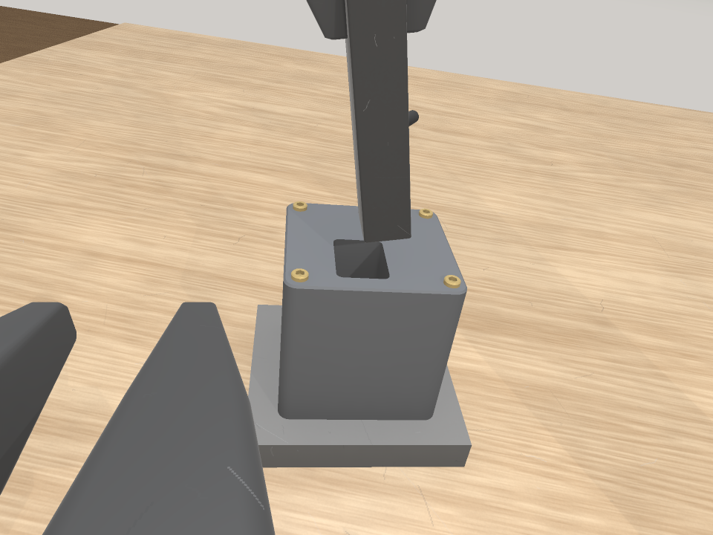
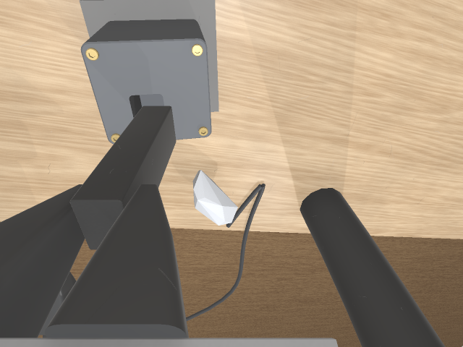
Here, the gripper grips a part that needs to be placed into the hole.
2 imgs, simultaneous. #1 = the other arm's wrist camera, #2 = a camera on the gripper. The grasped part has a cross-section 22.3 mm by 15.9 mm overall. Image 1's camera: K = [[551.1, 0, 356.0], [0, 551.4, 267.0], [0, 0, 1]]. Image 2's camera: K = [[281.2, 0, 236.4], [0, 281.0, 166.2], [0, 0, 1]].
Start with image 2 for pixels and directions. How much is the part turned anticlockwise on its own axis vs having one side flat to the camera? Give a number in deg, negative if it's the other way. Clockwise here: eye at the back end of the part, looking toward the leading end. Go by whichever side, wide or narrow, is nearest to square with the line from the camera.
33
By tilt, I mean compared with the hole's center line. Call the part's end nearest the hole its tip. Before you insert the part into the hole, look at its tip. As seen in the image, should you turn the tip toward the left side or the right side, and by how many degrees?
The left side, 10 degrees
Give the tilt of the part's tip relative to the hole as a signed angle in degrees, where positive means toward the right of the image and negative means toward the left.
+10°
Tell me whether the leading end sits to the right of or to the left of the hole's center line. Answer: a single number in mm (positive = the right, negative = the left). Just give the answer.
6.5
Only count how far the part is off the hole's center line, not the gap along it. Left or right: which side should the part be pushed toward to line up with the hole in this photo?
left
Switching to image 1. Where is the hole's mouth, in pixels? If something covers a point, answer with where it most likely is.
(360,258)
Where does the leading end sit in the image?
(383,225)
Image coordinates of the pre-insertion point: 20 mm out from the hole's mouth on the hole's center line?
(367,209)
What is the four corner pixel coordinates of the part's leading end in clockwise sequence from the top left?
(358,214), (401,209), (411,238), (364,243)
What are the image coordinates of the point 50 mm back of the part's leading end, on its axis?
(376,79)
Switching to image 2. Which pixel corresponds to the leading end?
(159,124)
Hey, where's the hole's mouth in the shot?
(149,114)
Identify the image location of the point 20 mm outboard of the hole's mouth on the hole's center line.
(146,130)
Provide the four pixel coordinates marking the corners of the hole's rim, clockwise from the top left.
(128,95), (162,93), (168,132), (137,134)
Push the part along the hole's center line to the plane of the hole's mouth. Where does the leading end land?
(160,114)
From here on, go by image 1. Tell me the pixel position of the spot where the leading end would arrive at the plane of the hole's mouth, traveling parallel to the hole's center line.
(378,259)
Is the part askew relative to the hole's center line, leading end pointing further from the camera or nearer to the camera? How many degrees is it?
nearer, 1°
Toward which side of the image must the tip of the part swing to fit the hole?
Left
